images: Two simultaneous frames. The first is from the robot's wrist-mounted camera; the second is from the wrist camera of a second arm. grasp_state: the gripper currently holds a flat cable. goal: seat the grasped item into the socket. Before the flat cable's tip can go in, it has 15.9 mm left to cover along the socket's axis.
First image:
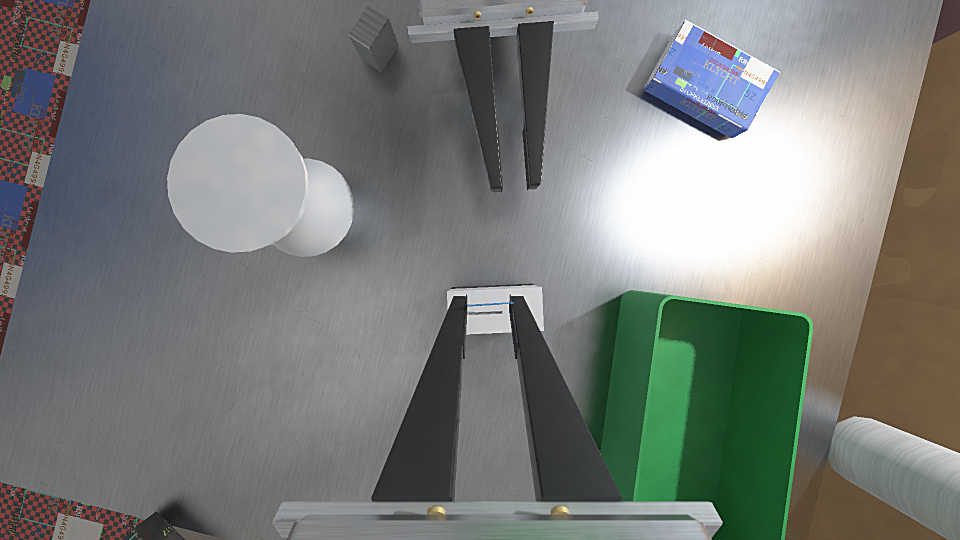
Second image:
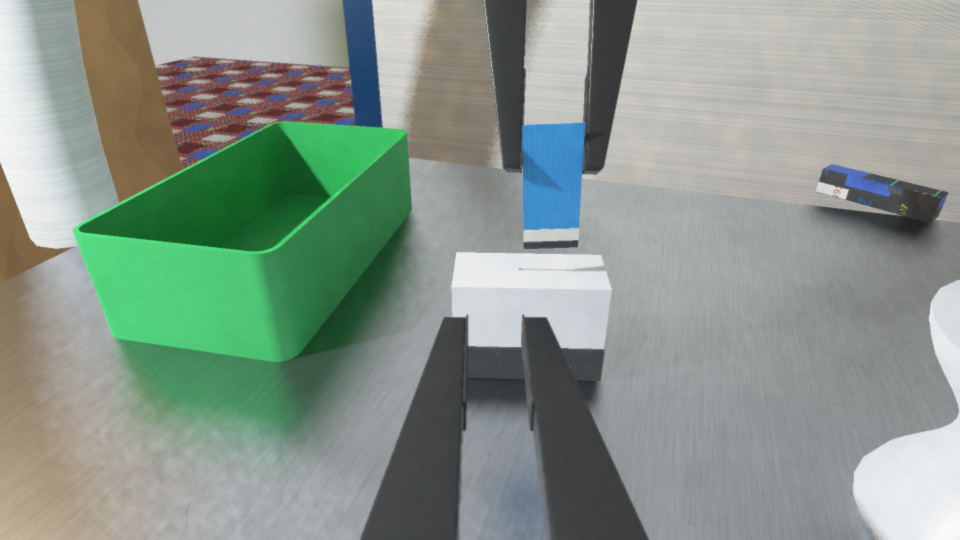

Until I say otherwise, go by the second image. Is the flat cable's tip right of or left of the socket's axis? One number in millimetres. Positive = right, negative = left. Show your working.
Tip at (550, 247), socket at (545, 269)
Gap along the axis ≈ 15.9 mm
Pushed straight in, it lands at (548, 277)
Its miss has a component of 3.3 px right
Scale that way ≈ 2.12 px/mm
Offset = 3.3 / 2.12 = 1.6 mm
So: 1.6
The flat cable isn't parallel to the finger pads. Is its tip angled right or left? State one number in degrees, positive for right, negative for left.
3
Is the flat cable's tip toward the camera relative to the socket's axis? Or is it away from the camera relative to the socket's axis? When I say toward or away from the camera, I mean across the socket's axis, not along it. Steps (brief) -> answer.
Tip at (550, 247), socket at (545, 269)
Gap along the axis ≈ 15.9 mm
Pushed straight in, it lands at (548, 277)
Its miss has a component of 8.5 px toward the camera
Scale that way ≈ 1.05 px/mm
Offset = 8.5 / 1.05 = 8.1 mm
So: toward
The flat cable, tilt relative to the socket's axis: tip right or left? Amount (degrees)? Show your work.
Tip at (550, 247)
50 mm back along its center line: (553, 144)
If it were straight, that would be at (558, 139)
The difference has a component of 4.9 px left
At about 2.47 px/mm, that's 4.9 / 2.47 = 2.0 mm
Its rear end leans asin(2.0 / 50) = 2° that way, so its tip points right
So: 2° right
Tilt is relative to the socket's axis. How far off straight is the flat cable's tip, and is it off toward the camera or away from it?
7°, away from the camera
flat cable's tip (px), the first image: (484, 304)
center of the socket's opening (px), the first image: (485, 313)
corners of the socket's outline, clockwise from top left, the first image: (468, 312), (501, 311), (501, 313), (468, 315)
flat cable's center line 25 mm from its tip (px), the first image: (486, 304)
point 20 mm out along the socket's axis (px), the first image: (485, 317)
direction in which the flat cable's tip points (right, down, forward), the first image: [-0.05, 0.11, 0.99]
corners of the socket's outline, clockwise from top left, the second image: (519, 267), (572, 268), (572, 270), (519, 269)
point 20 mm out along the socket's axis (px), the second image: (548, 231)
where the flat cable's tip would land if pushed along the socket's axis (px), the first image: (483, 302)
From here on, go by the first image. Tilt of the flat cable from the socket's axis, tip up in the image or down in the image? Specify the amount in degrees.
7° down
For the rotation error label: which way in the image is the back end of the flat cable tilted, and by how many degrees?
Right, 3°
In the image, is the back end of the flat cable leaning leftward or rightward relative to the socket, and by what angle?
Rightward, 3°
